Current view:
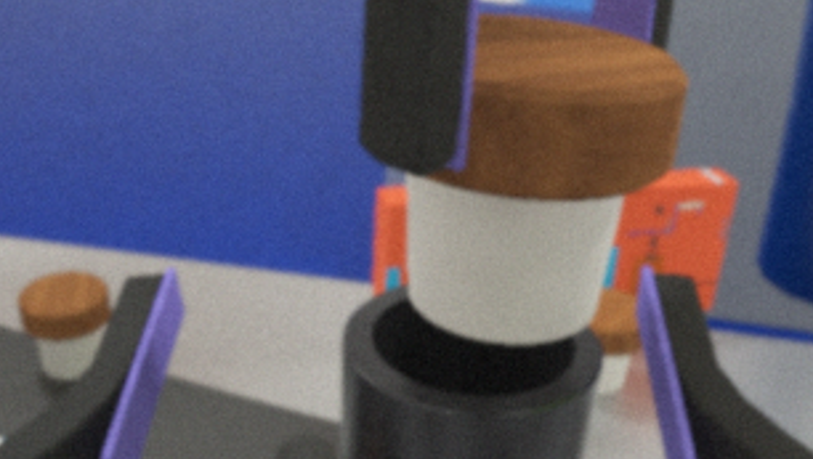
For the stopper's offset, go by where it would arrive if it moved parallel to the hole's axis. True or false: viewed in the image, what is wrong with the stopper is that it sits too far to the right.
True
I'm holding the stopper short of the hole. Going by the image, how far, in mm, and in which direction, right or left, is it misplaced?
2.8 mm, right
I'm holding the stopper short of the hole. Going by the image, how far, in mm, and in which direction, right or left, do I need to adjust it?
2.8 mm, left
